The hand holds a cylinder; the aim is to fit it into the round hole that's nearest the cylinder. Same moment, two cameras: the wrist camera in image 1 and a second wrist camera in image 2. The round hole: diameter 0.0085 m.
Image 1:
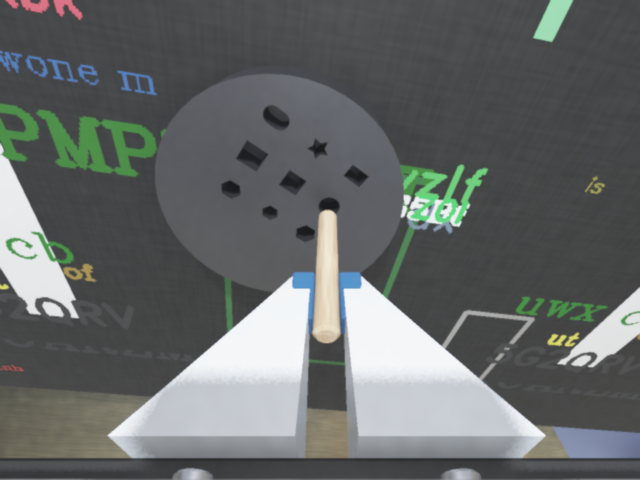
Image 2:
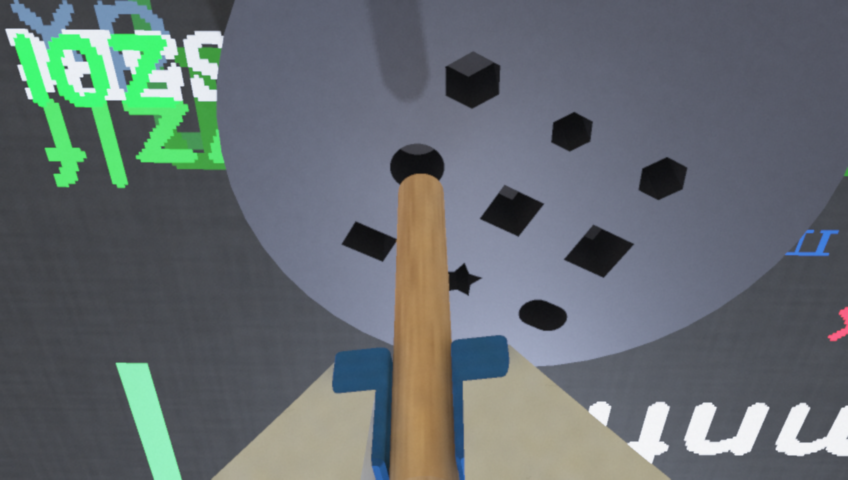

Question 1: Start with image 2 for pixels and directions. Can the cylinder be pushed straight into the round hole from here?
Yes. It's lined up and straight, so slide it straight in.
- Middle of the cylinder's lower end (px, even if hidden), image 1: (327, 216)
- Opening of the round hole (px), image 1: (329, 206)
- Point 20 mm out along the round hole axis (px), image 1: (329, 236)
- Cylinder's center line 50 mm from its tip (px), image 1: (326, 327)
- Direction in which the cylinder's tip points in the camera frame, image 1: [0.01, -0.58, 0.81]
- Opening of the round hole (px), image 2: (417, 167)
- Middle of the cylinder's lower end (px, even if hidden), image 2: (420, 189)
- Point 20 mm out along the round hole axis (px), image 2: (416, 247)
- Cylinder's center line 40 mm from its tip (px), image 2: (423, 399)
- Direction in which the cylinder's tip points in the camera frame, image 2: [-0.01, -0.61, 0.79]
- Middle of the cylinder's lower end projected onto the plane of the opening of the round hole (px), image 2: (421, 165)
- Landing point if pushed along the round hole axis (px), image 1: (327, 207)
